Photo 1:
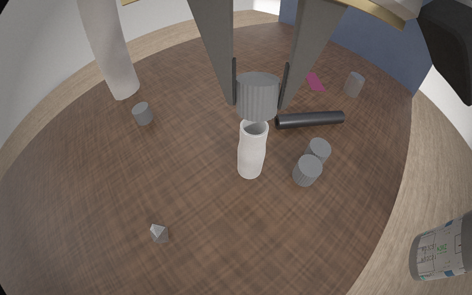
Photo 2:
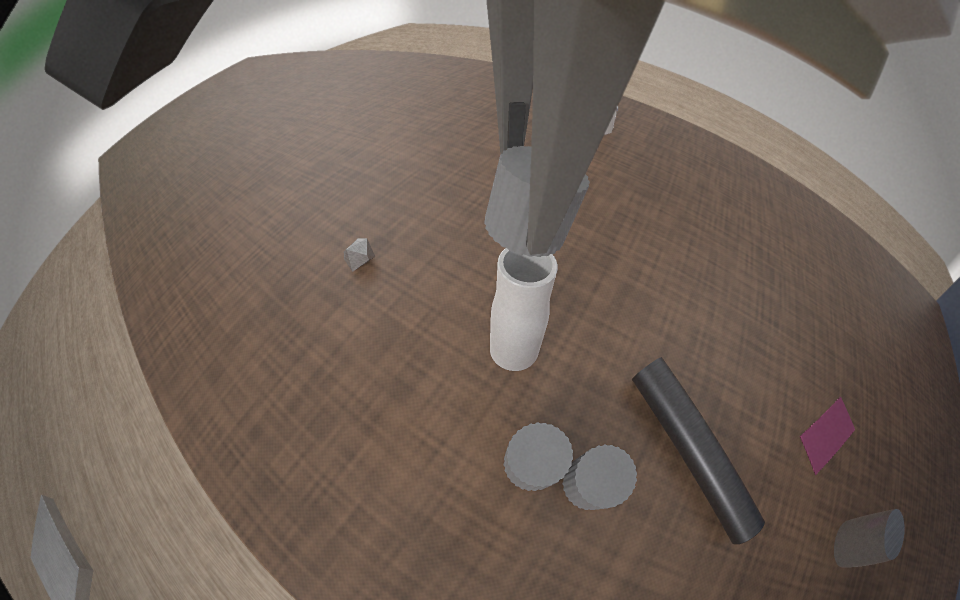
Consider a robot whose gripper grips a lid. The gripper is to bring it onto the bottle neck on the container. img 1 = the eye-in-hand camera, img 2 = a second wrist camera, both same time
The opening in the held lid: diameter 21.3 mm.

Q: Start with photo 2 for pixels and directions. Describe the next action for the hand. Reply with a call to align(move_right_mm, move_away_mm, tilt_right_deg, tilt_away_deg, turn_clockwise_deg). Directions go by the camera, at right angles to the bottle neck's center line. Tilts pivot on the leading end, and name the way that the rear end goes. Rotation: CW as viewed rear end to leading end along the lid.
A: align(2.5, 1.2, -10, -6, 0)
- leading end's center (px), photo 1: [256, 110]
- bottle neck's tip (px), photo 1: [254, 125]
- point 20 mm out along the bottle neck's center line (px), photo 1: [256, 104]
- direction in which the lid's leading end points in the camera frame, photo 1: [0.01, 0.72, 0.69]
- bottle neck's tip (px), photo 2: [527, 263]
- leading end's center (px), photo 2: [524, 228]
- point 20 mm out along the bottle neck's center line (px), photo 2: [534, 219]
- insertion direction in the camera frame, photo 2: [-0.01, 0.57, 0.82]
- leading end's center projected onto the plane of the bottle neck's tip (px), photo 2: [520, 264]
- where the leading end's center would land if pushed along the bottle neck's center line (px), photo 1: [254, 128]
